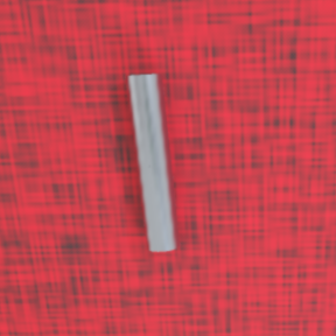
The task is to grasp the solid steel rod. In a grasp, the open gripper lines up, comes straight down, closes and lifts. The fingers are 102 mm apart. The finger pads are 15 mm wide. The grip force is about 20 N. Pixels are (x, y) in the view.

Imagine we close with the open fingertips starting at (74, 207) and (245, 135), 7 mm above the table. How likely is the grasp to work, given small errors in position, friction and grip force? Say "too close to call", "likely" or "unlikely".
too close to call
